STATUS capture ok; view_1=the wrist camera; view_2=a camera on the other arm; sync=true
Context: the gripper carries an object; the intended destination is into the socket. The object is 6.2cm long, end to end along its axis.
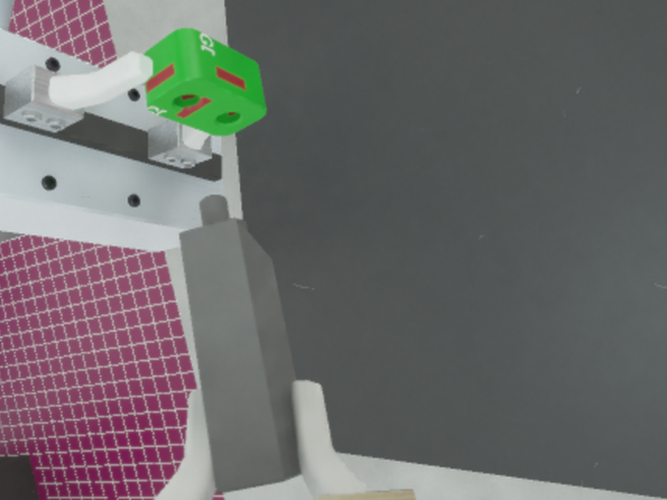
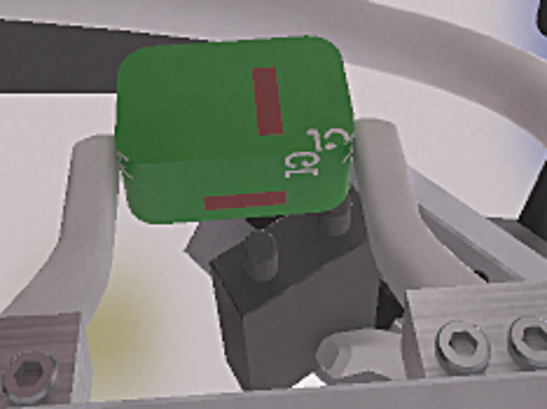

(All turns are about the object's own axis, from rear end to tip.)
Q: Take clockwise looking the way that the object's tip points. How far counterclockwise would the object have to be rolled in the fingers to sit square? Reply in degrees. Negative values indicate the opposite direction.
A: -14
